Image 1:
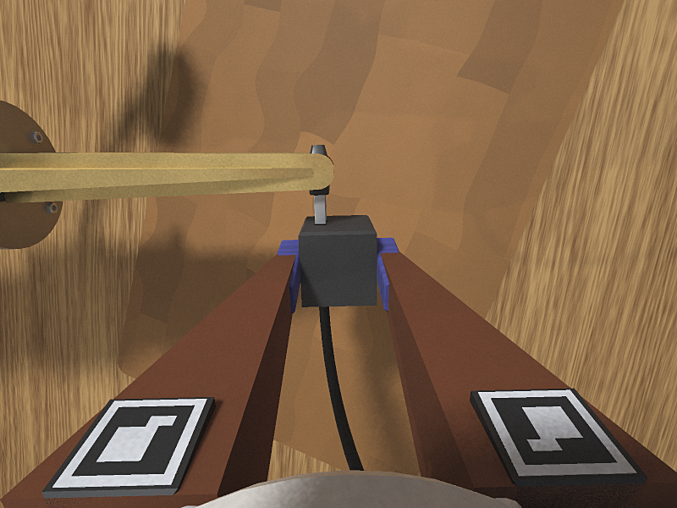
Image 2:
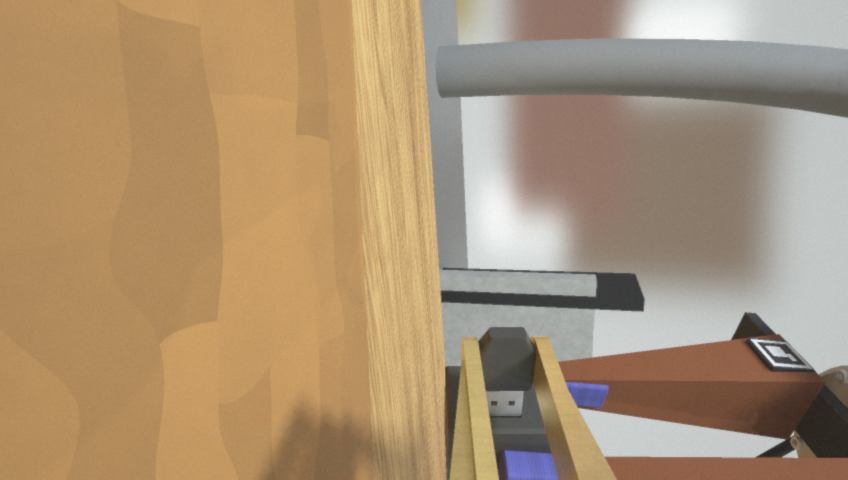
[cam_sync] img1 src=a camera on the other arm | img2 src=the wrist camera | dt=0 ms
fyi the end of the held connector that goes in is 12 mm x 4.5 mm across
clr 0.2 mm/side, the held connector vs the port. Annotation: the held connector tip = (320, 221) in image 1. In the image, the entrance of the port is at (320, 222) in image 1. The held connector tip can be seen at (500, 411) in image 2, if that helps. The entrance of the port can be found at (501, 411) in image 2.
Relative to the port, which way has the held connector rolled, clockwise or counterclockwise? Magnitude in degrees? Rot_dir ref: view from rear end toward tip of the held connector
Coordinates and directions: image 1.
0.0°
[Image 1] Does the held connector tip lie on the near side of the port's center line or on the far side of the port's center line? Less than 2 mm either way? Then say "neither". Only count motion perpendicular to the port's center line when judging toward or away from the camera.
neither
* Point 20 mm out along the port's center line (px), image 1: (319, 173)
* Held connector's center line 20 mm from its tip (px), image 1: (319, 173)
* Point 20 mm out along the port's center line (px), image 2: (505, 362)
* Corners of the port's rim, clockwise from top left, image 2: (480, 405), (519, 405), (522, 417), (481, 417)
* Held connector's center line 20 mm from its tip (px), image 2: (504, 361)
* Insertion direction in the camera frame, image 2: [0.01, 0.88, 0.47]
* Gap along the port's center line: 0.2 mm
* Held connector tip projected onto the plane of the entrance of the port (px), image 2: (500, 411)
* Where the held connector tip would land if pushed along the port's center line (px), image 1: (320, 222)
